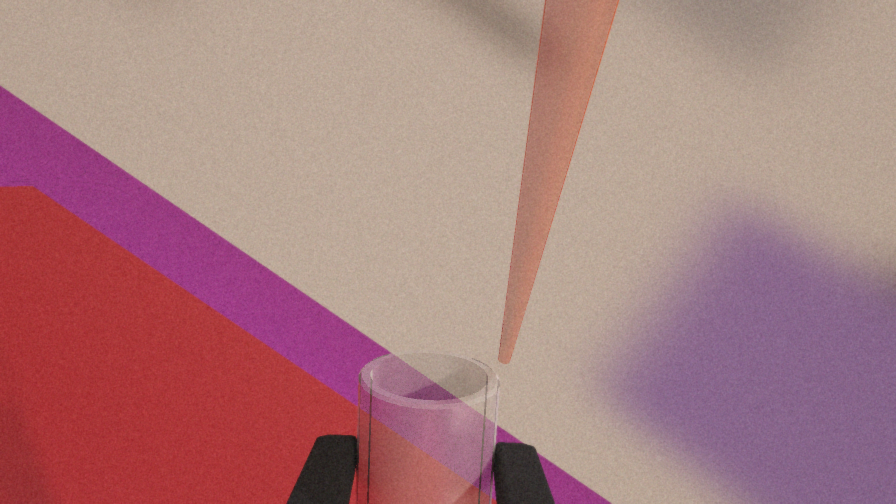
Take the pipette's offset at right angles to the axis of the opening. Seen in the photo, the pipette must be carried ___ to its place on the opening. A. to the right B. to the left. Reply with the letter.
B
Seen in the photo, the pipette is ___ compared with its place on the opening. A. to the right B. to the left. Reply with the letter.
A
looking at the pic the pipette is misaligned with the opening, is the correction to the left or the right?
to the left
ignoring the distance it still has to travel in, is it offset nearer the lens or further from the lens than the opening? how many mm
further from the lens, 5 mm
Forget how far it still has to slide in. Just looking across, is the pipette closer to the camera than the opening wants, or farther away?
farther away
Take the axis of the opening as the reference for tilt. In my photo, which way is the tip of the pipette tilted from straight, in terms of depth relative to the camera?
Away from the camera
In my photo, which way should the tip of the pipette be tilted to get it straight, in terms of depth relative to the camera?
Toward the camera
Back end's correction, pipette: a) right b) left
b
